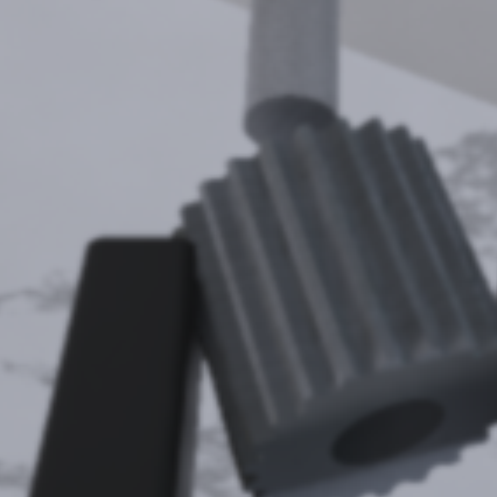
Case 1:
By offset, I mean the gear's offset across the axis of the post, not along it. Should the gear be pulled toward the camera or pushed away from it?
pulled
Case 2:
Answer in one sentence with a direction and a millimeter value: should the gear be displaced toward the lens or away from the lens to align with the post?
It should be displaced 0.8 mm toward the lens.
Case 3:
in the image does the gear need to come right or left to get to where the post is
left
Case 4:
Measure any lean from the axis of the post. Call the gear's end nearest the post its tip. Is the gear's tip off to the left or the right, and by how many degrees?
The left, 19°
